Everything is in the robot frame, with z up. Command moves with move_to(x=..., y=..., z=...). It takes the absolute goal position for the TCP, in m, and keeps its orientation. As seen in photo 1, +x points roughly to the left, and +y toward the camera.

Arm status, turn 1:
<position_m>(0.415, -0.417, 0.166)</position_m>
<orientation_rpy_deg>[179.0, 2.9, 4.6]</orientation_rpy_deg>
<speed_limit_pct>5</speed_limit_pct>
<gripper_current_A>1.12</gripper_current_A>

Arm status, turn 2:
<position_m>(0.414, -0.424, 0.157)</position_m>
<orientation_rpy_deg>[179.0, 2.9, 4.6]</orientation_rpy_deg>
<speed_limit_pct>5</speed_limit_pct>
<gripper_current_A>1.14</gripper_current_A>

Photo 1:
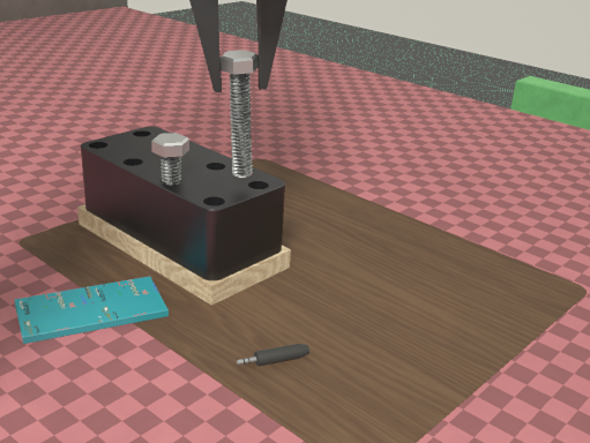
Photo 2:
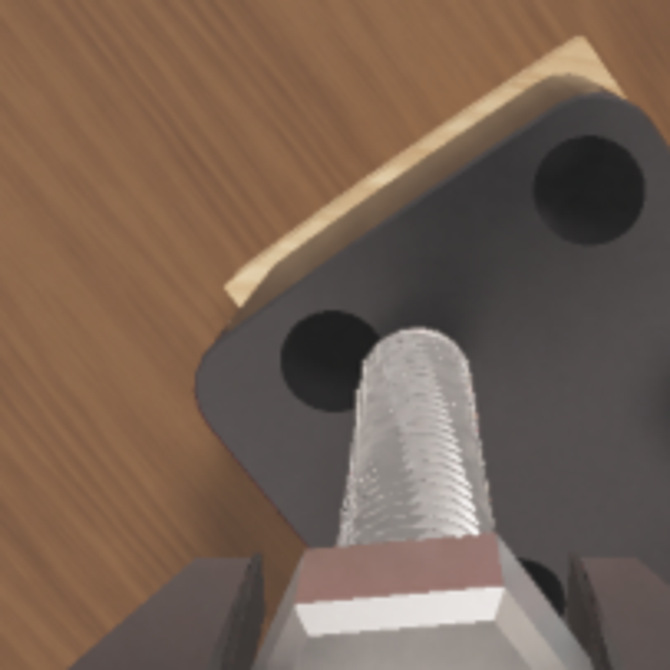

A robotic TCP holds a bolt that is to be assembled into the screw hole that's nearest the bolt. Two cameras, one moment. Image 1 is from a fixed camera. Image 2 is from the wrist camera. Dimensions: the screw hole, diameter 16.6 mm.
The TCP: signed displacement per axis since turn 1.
(-0.001, -0.007, -0.009)
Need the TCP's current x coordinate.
0.414 m
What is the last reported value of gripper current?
1.14 A
